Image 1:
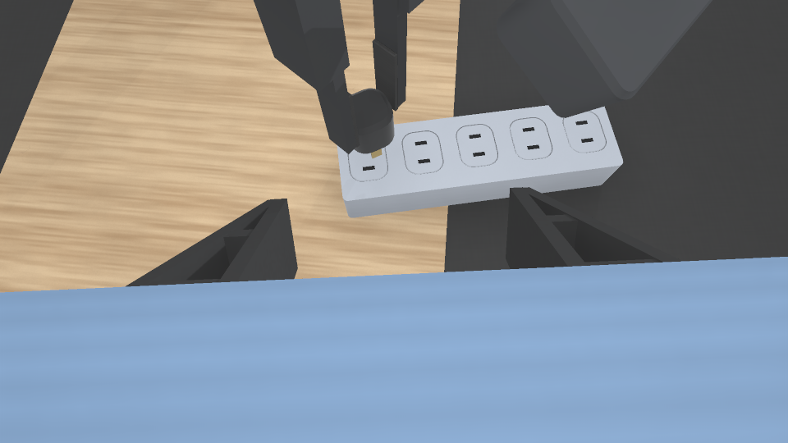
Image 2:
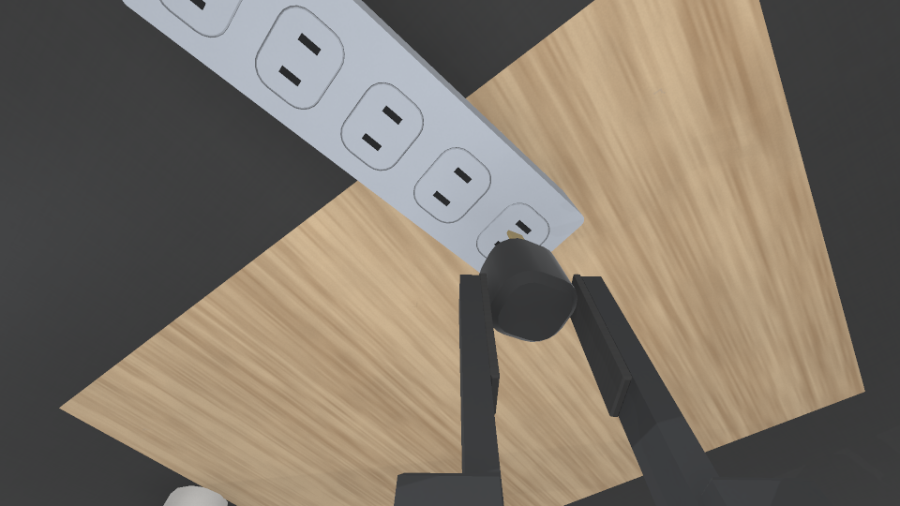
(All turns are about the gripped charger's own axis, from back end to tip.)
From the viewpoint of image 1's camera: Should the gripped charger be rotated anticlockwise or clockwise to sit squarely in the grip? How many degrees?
23° anticlockwise

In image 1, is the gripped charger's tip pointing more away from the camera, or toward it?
away

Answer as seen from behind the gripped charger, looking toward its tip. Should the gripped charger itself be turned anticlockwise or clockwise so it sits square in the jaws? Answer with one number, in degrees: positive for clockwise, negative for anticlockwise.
-23

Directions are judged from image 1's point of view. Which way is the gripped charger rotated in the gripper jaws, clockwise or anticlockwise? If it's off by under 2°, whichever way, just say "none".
clockwise

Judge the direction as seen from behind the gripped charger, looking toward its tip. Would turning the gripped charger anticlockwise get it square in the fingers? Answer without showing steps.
yes
